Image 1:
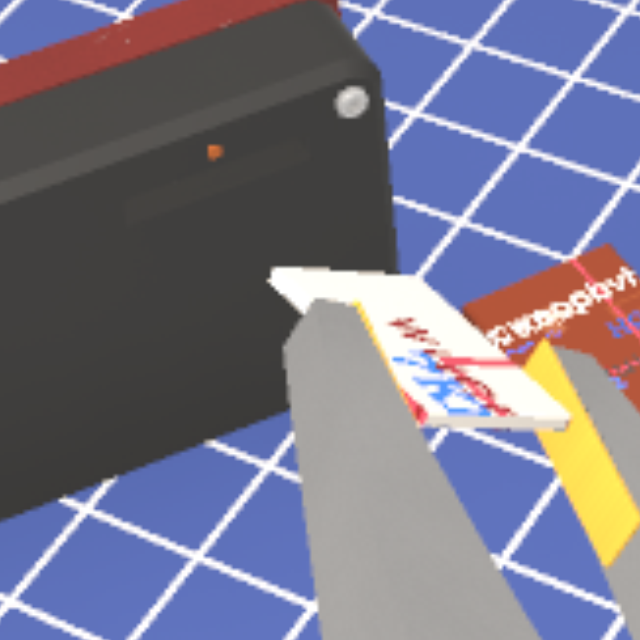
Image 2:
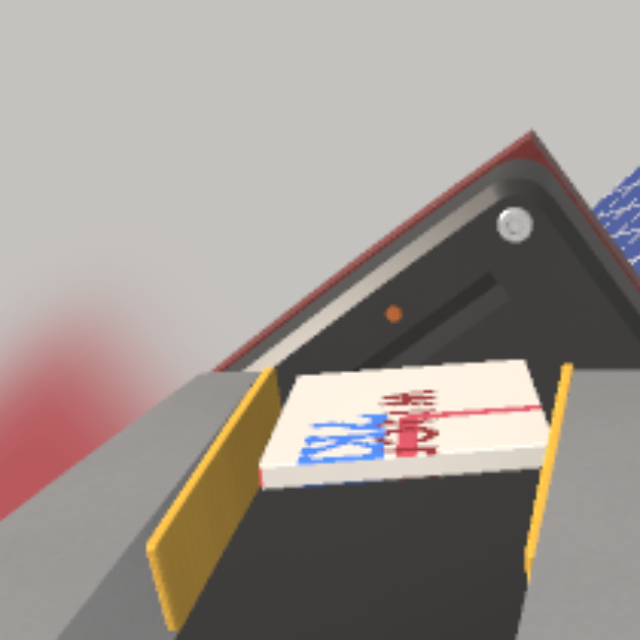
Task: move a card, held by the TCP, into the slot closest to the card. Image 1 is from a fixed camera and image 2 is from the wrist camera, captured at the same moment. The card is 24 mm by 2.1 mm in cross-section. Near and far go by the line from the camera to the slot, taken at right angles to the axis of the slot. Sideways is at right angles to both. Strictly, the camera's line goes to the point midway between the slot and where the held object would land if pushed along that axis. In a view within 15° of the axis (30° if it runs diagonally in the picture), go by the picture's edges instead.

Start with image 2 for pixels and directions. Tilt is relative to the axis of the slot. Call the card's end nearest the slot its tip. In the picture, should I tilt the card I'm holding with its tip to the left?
No
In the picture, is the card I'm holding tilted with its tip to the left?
Yes
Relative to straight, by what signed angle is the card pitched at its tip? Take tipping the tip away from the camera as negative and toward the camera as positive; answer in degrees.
-9°
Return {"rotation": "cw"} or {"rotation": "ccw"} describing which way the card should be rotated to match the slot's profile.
{"rotation": "ccw"}
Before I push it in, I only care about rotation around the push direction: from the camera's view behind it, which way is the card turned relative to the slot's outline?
Clockwise
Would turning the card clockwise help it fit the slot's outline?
No.
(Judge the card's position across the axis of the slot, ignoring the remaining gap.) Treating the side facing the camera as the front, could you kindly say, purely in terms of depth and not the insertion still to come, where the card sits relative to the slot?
In front of it
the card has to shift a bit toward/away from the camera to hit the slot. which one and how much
away, 6.3 mm
